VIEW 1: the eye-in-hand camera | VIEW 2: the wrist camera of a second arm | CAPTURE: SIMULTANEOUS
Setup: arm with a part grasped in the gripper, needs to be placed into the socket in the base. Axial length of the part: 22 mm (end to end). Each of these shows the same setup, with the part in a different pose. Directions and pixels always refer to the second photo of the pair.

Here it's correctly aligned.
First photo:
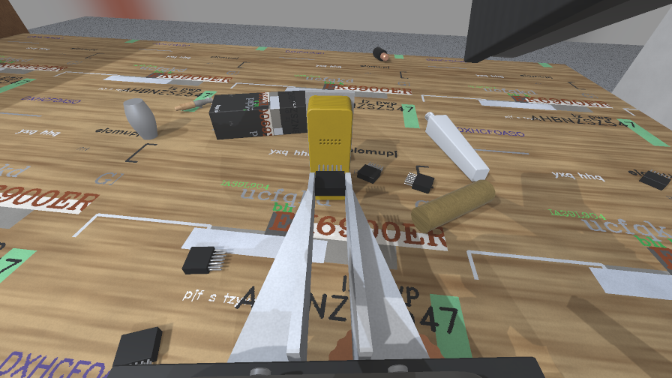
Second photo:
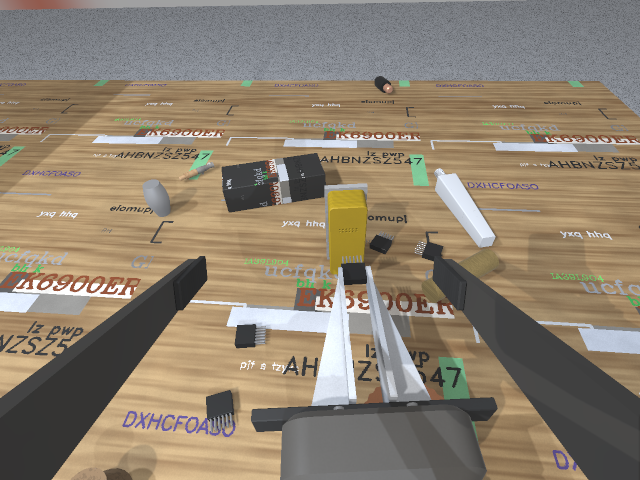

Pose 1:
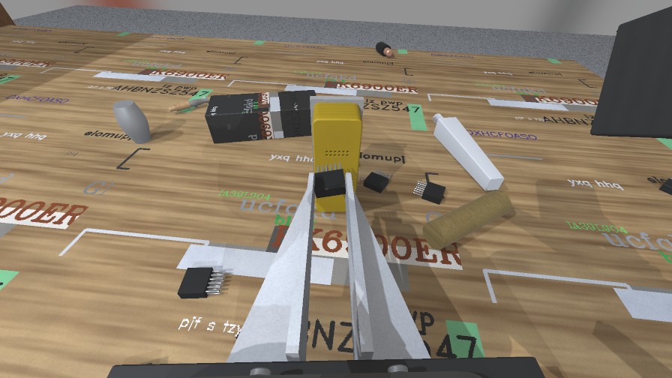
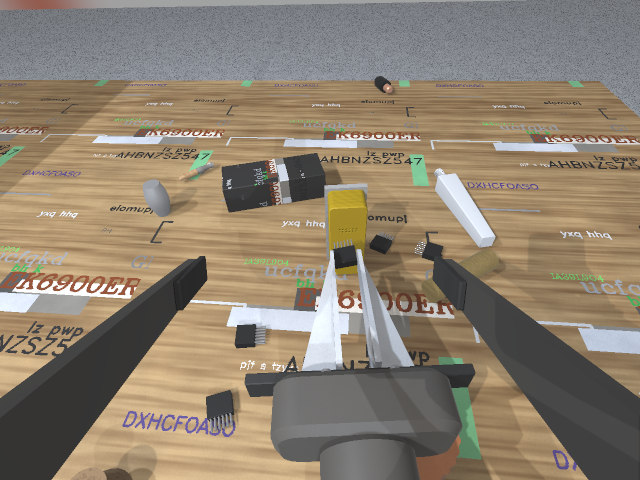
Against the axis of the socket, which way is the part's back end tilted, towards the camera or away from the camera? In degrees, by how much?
Away, 1 degree

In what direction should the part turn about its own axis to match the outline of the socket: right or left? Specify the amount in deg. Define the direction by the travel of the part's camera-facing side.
Right, 11 degrees

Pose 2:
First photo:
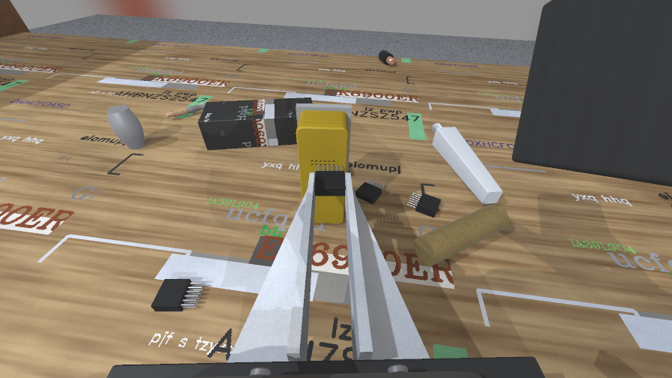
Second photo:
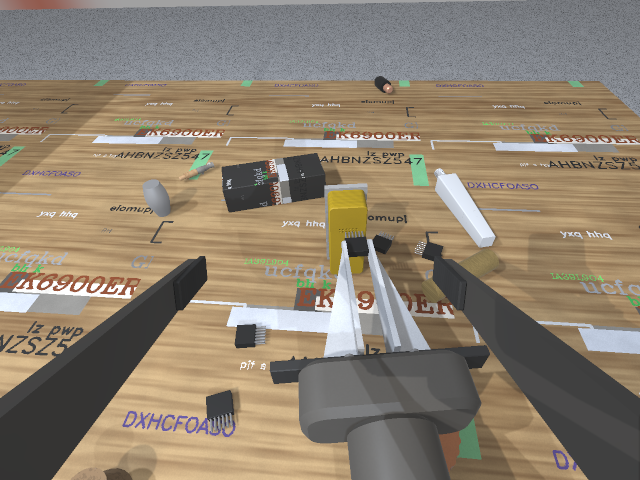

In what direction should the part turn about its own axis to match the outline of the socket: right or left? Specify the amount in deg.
0 degrees

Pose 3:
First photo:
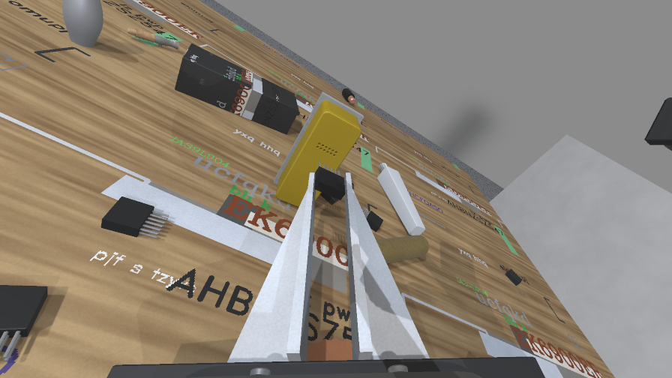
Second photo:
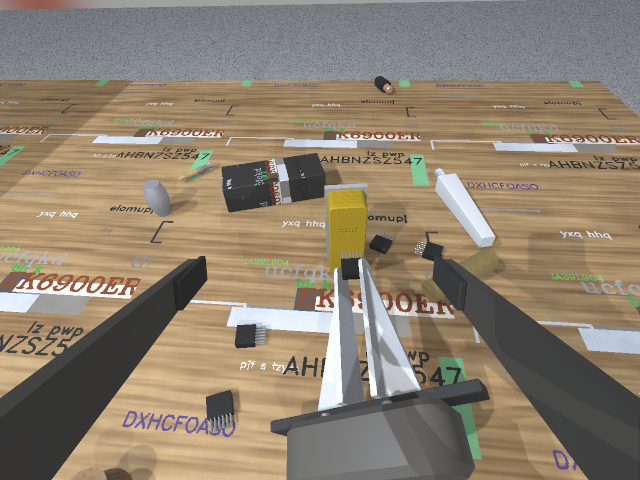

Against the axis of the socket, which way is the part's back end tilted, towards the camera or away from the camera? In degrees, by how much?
0 degrees

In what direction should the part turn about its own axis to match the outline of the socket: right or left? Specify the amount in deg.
0 degrees

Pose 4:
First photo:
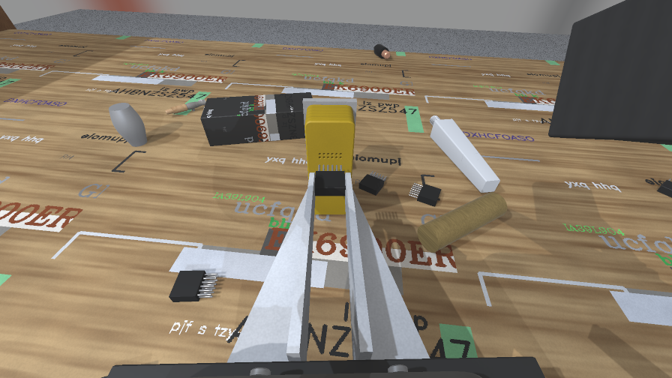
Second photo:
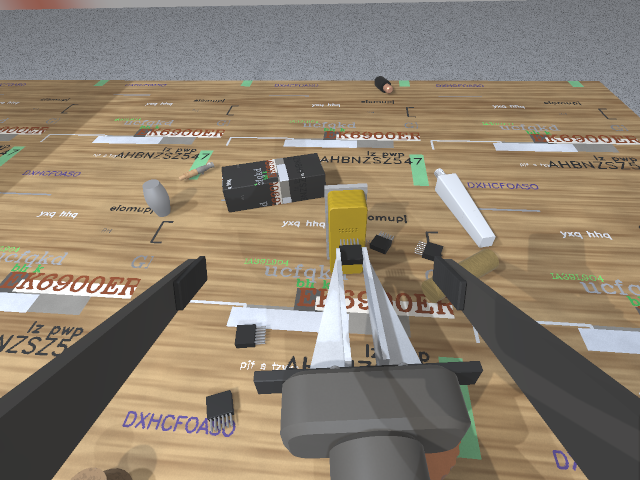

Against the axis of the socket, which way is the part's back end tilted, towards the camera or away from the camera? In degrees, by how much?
Towards, 1 degree

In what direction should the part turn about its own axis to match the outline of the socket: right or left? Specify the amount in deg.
0 degrees

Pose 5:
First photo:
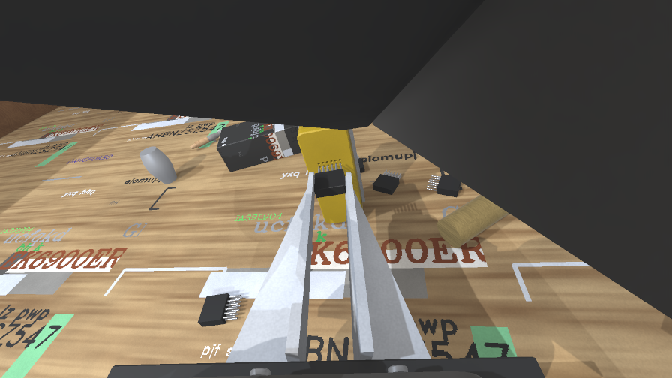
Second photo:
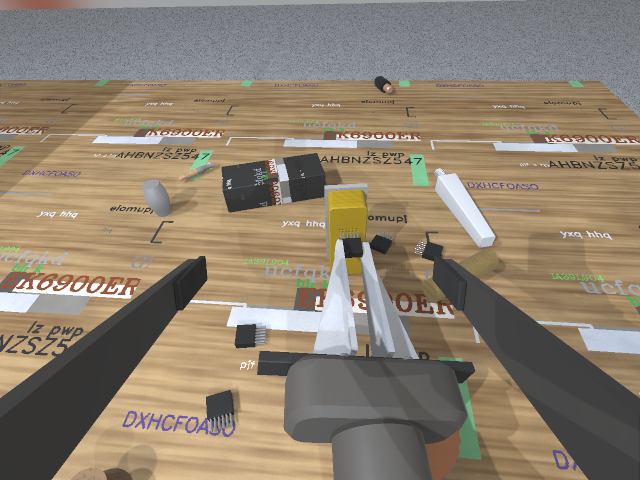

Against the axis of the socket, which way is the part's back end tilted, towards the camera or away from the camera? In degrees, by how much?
0 degrees

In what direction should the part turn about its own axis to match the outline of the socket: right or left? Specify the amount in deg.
0 degrees
